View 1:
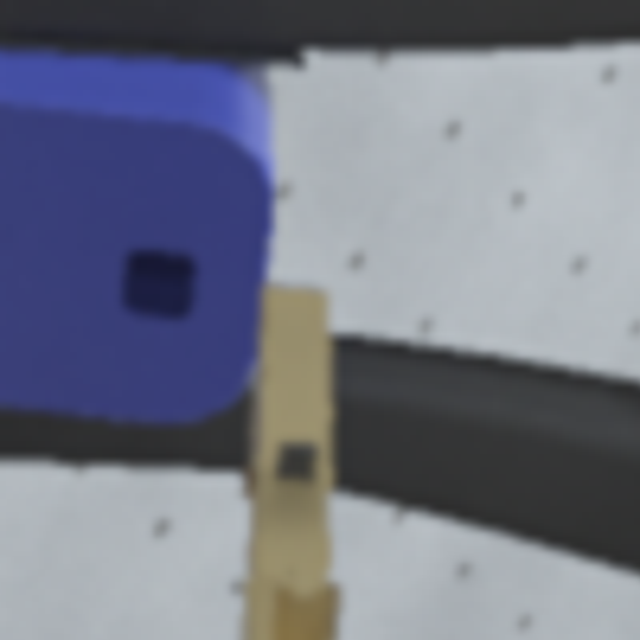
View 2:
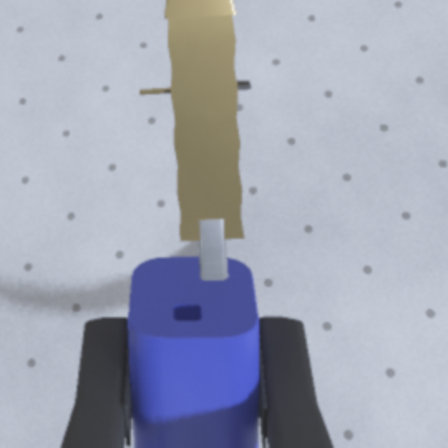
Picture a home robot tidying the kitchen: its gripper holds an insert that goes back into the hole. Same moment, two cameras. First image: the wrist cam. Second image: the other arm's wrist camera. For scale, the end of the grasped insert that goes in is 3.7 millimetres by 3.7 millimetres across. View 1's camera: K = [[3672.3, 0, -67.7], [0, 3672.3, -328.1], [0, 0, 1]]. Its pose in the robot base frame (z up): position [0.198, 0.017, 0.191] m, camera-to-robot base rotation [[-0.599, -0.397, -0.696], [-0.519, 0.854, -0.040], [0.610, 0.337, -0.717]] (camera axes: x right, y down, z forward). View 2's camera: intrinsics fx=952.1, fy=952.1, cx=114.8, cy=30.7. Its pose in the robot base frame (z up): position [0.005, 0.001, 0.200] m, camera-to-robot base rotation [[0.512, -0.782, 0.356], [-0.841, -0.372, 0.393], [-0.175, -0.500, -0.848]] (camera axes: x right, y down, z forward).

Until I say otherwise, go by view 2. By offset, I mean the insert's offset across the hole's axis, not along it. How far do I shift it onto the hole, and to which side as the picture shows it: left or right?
3.8 mm to the left

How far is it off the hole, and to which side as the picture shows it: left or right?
3.8 mm to the right

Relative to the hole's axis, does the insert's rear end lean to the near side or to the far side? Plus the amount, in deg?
Far side, 1°

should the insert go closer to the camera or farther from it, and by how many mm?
farther from the camera, 7.0 mm

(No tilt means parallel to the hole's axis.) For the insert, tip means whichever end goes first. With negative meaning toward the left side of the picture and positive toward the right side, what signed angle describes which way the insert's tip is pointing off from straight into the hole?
+2°

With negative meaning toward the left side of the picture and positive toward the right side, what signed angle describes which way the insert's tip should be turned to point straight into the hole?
-2°
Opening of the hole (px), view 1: (158, 284)
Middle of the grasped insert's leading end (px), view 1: (291, 313)
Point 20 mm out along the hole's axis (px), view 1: (153, 436)
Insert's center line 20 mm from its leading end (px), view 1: (288, 488)
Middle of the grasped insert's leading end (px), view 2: (213, 273)
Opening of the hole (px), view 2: (187, 312)
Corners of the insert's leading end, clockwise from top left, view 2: (199, 267), (226, 266), (228, 280), (200, 281)
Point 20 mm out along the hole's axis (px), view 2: (184, 188)
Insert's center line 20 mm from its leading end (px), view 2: (206, 136)
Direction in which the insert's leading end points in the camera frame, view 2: [0.07, 0.96, 0.26]
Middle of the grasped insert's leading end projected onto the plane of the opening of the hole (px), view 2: (214, 341)
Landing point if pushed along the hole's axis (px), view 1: (287, 237)

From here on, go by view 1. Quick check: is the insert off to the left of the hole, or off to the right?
It's off to the right.

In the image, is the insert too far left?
No

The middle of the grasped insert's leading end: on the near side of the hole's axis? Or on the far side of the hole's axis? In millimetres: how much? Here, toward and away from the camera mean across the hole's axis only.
Near side, 2.9 mm

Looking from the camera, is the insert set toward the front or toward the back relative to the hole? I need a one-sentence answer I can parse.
It is set toward the front.
